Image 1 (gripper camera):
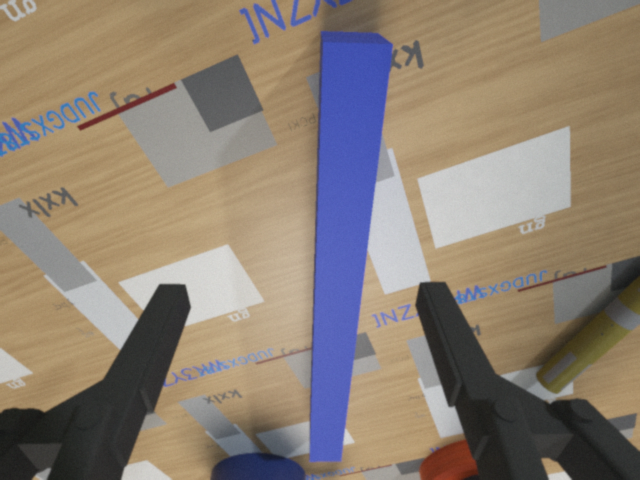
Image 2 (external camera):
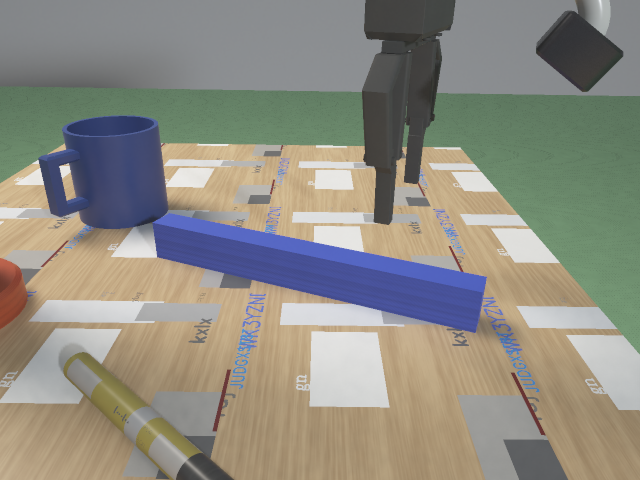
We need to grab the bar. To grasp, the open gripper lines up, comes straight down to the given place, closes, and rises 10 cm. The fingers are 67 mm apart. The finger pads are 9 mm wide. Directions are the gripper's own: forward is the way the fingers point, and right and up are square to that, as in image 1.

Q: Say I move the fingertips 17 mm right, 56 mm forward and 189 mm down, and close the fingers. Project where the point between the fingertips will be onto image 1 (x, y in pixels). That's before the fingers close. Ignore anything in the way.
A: (332, 442)

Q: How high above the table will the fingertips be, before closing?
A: 13 mm

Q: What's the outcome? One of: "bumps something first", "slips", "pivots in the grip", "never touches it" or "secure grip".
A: never touches it

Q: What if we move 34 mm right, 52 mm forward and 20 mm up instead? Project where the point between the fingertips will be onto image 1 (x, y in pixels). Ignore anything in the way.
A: (394, 160)

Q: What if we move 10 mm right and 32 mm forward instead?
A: (333, 234)
